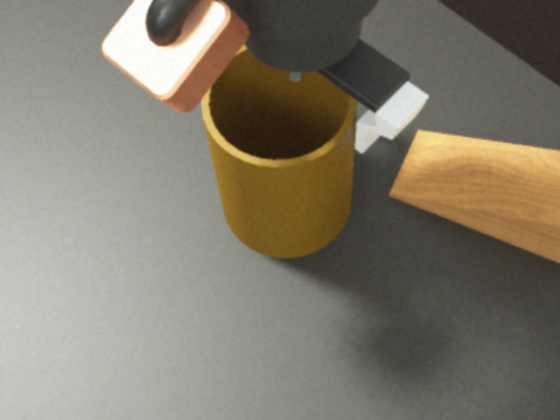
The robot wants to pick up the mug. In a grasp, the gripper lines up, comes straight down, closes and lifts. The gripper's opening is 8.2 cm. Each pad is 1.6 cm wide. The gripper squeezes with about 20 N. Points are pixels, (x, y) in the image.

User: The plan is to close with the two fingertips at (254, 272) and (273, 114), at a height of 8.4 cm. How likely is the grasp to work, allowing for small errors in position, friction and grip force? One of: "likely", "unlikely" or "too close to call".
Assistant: likely
